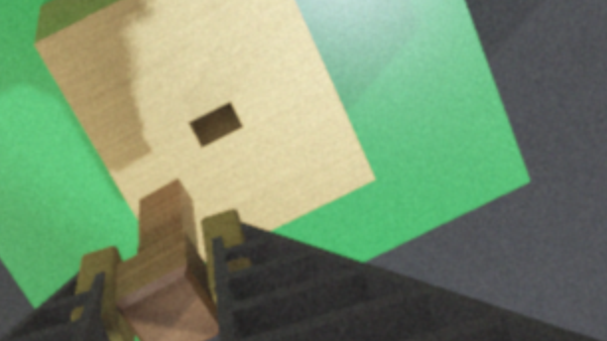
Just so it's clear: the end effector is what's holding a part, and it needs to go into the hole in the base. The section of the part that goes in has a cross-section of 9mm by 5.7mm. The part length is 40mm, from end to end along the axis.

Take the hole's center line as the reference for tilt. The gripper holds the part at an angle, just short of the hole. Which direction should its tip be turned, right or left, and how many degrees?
Left, 4 degrees

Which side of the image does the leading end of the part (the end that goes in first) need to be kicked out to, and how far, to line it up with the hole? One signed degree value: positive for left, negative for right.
4°

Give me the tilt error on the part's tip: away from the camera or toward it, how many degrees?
Away from the camera, 5°

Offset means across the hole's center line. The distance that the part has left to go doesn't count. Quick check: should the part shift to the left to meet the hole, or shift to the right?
It should shift to the right.

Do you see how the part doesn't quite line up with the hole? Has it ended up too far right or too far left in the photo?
It's ended up too far left.

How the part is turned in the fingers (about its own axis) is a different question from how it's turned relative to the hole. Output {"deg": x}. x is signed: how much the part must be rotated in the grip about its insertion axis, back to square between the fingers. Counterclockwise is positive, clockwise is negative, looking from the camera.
{"deg": -13}

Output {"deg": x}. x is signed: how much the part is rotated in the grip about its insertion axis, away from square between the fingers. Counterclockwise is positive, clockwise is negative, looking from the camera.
{"deg": 13}

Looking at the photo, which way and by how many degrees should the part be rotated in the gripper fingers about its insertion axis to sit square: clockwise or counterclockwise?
clockwise, 13°

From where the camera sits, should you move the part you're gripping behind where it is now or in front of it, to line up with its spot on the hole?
In front
